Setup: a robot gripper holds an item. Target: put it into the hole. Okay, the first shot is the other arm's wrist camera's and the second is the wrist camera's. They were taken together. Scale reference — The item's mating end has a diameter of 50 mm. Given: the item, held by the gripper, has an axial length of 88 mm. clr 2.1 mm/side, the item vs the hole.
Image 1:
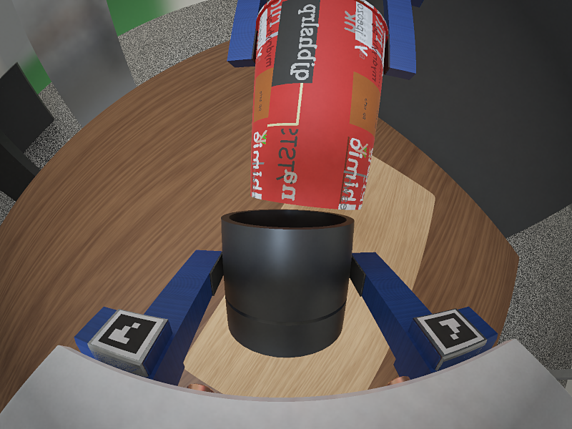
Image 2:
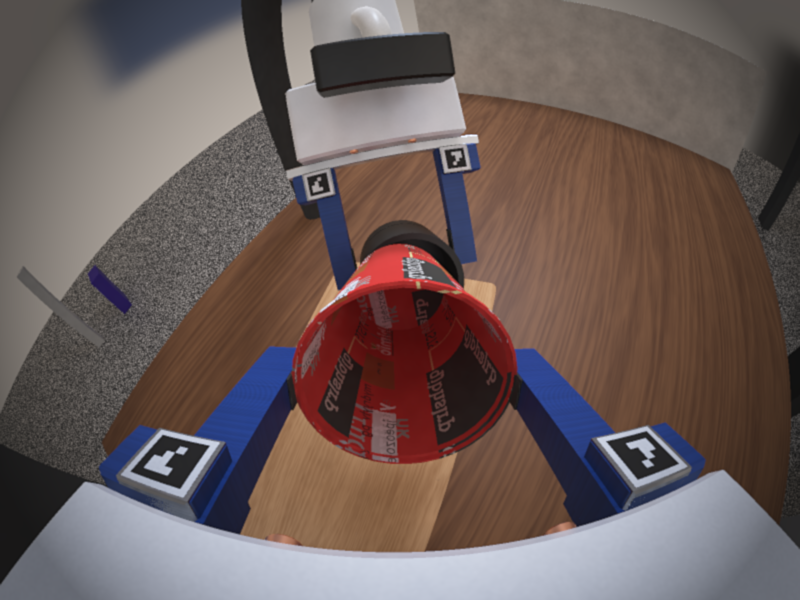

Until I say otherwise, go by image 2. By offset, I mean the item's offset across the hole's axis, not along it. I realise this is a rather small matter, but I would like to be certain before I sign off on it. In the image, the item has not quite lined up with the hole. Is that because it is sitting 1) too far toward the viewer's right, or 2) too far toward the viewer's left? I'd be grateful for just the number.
2
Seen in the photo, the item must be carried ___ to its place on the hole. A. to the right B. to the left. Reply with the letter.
A
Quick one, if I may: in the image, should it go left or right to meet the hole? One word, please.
right
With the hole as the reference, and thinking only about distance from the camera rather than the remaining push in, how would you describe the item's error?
Closer to the camera than the target
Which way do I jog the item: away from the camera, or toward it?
away
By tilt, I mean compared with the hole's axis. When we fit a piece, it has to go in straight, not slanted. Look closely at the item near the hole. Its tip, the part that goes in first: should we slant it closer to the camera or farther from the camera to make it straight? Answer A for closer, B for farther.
A
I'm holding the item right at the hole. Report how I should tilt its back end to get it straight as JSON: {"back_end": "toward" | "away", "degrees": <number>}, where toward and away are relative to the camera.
{"back_end": "away", "degrees": 2}
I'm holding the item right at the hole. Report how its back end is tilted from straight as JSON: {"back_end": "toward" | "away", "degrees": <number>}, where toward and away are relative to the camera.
{"back_end": "toward", "degrees": 2}
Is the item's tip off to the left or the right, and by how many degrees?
The right, 5°
